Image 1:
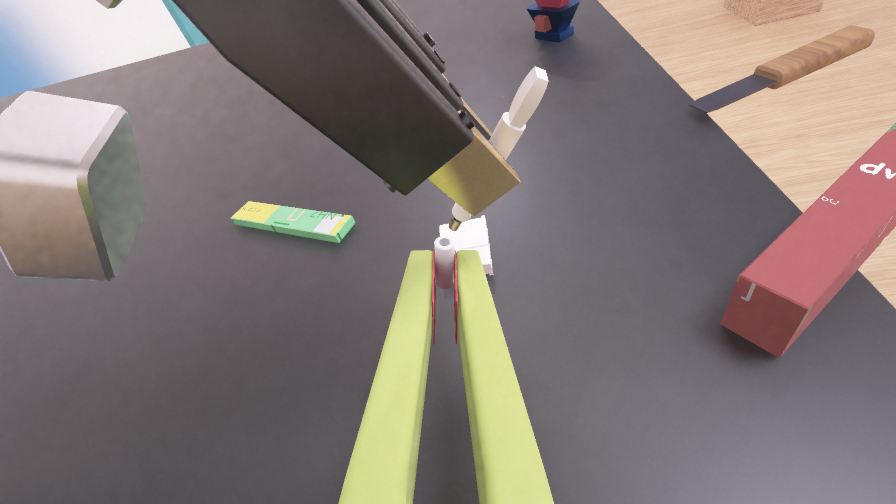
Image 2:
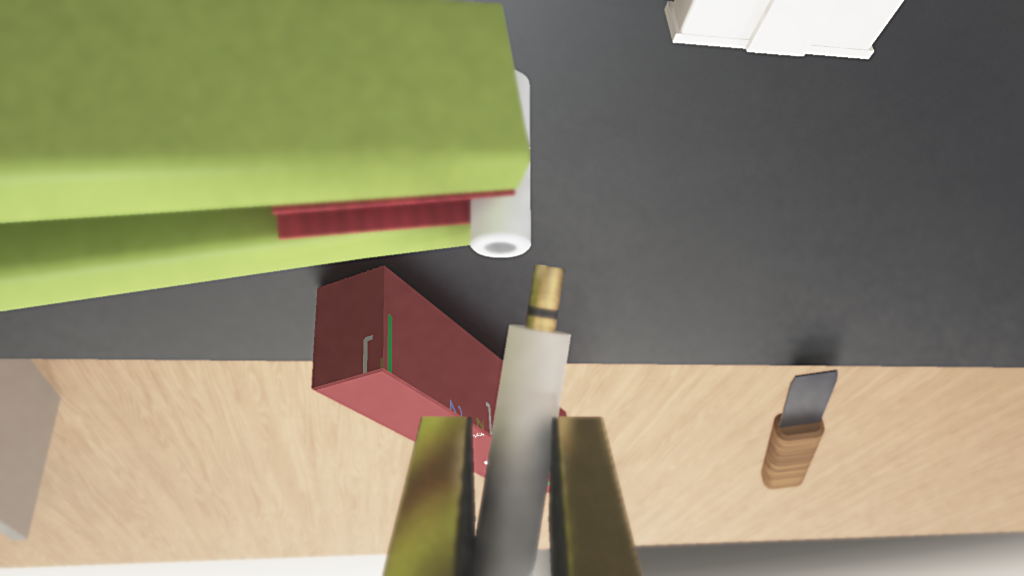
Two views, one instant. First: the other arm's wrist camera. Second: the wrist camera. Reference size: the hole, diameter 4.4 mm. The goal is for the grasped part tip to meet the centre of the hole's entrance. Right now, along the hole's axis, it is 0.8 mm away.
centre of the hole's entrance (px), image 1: (444, 242)
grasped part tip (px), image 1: (453, 227)
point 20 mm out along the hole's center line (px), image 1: (444, 201)
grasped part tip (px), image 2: (549, 266)
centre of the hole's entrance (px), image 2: (500, 247)
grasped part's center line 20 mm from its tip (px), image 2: (526, 415)
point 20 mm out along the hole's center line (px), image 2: (499, 404)
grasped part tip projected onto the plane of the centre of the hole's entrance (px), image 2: (549, 260)
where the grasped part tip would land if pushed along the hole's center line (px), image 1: (453, 229)
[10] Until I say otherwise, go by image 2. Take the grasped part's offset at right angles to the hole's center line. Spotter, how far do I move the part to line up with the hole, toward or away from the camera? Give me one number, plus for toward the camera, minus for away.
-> +4.8 mm
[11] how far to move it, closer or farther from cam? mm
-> closer, 4.8 mm
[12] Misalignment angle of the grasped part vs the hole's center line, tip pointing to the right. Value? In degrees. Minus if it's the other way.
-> 9
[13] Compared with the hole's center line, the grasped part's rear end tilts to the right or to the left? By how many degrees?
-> 9 deg left
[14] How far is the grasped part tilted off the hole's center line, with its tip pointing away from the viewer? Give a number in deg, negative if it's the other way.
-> -19
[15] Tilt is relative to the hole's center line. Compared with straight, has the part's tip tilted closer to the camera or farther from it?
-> Closer to the camera.
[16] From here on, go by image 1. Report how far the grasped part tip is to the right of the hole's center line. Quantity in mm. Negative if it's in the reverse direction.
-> 3.3
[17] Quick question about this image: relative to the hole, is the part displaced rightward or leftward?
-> It's displaced rightward.
